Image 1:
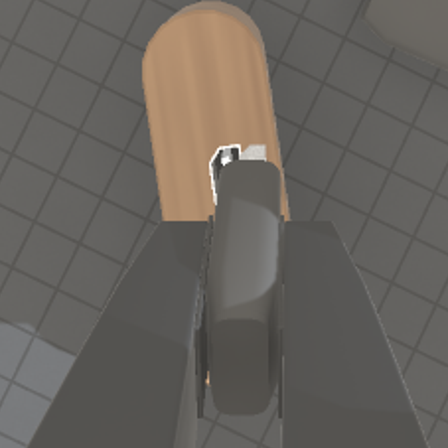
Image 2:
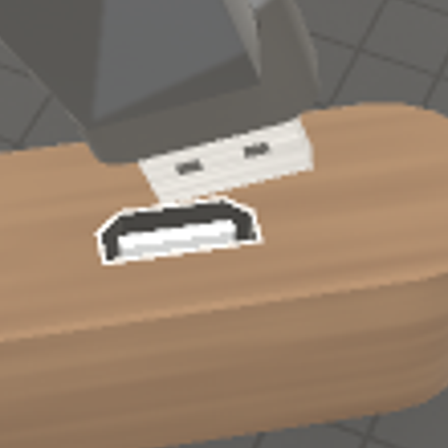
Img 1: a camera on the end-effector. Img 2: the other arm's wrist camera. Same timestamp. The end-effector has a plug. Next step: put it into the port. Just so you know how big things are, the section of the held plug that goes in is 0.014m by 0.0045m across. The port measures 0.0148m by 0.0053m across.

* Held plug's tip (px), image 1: (252, 180)
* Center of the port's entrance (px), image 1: (229, 189)
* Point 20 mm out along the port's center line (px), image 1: (225, 221)
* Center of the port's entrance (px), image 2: (177, 228)
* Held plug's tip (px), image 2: (236, 169)
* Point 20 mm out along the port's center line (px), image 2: (180, 88)
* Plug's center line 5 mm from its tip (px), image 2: (218, 134)
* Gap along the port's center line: 14.0 mm
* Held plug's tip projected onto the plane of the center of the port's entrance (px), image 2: (230, 263)
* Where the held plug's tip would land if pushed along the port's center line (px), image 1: (253, 161)

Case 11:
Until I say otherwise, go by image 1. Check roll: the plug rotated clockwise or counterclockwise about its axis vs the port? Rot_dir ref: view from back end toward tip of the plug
Clockwise

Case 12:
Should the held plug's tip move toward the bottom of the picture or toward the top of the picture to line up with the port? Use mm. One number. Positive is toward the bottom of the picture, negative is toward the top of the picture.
4.9

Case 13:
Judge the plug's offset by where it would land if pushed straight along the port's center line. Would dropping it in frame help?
Yes

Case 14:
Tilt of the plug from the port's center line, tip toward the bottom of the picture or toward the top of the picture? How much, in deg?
20 deg up
